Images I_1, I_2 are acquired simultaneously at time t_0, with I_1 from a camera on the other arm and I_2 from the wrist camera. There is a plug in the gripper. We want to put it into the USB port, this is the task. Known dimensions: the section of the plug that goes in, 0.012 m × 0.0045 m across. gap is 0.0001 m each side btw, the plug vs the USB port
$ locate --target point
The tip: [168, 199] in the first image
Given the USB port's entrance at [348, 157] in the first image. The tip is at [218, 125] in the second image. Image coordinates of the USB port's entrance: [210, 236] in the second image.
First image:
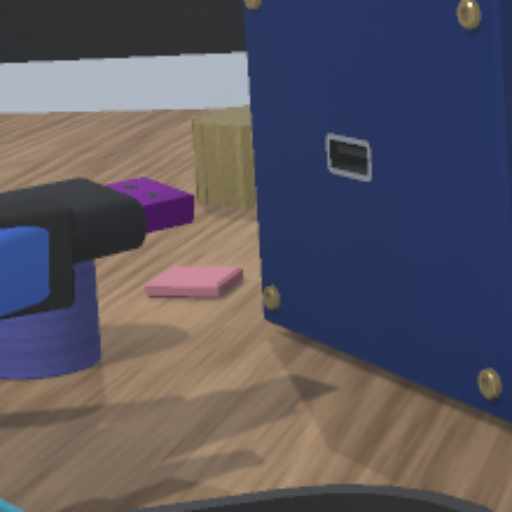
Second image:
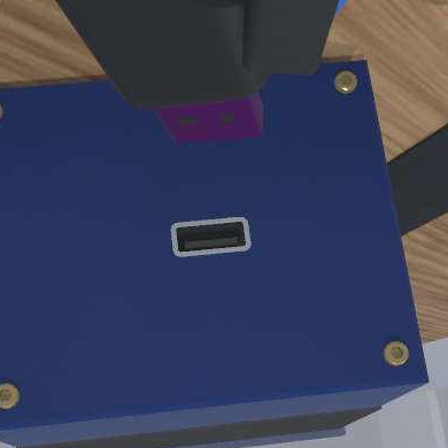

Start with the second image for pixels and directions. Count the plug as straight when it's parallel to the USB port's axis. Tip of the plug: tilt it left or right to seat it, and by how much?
Left by 17°
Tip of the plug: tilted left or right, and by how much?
Right by 17°
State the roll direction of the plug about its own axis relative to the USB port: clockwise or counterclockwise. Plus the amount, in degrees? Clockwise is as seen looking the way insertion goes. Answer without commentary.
9° clockwise
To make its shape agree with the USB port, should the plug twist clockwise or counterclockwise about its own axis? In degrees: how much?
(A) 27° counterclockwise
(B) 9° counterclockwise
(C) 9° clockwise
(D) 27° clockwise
B
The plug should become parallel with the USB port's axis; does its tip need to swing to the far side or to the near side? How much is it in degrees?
4° to the near side
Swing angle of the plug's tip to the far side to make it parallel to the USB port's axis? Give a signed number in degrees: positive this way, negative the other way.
-4
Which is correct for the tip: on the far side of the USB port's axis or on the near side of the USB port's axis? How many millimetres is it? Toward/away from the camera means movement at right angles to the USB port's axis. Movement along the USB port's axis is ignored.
2.3 mm to the far side
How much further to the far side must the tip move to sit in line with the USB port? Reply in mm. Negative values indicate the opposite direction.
-2.3
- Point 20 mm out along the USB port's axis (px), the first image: [238, 173]
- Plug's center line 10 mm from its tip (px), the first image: [119, 210]
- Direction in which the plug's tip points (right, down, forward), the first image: [0.73, -0.08, 0.68]
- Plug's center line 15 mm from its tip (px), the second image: [187, 59]
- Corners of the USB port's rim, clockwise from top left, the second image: [175, 227], [242, 221], [246, 245], [178, 252]
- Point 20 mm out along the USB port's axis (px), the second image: [217, 185]
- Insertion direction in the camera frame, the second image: [-0.04, 0.22, 0.97]
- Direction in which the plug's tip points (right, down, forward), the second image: [0.25, 0.17, 0.95]
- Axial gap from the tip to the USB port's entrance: 32.3 mm
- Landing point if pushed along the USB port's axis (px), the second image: [208, 224]
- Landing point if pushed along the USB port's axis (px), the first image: [350, 172]
